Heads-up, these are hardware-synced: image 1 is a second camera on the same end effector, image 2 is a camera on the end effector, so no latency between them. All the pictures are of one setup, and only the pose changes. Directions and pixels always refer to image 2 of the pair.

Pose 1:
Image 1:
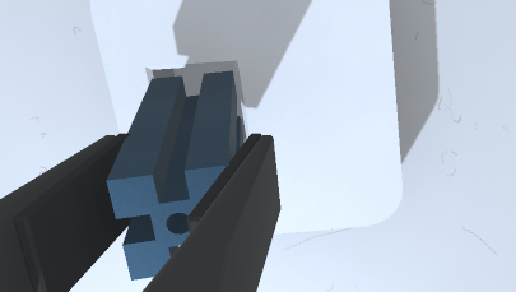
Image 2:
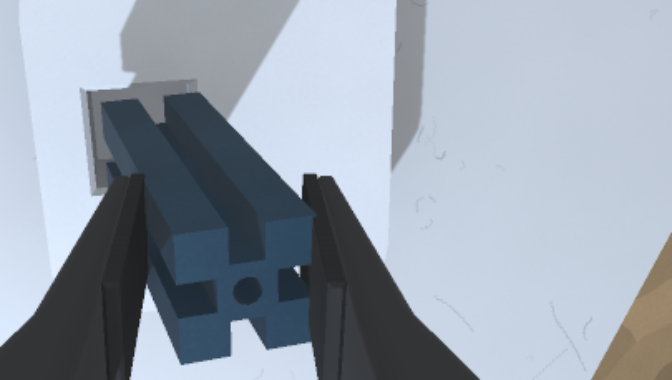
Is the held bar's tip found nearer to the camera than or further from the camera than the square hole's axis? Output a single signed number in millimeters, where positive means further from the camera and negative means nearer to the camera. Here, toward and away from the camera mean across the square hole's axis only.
-1
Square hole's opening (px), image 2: (143, 138)
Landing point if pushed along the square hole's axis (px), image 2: (152, 132)
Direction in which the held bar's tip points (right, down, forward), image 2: [-0.27, -0.37, 0.89]

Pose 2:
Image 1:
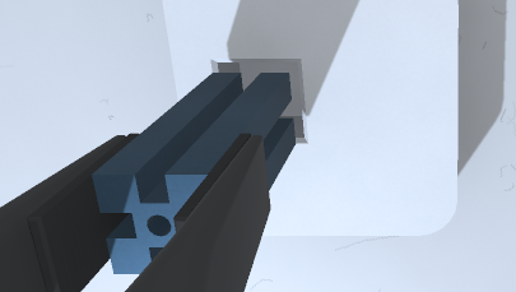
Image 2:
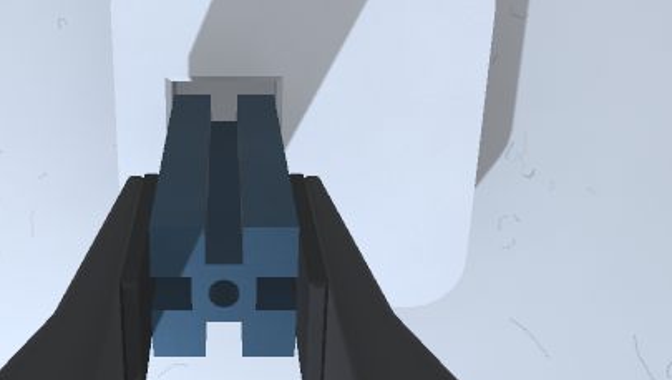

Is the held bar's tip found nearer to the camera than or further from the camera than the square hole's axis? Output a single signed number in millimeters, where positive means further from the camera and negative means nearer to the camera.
0

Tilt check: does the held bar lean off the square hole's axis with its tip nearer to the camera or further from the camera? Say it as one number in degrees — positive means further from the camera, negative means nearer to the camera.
0
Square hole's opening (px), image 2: (224, 133)
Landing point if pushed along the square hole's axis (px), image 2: (224, 133)
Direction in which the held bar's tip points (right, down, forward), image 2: [0.00, -0.39, 0.92]
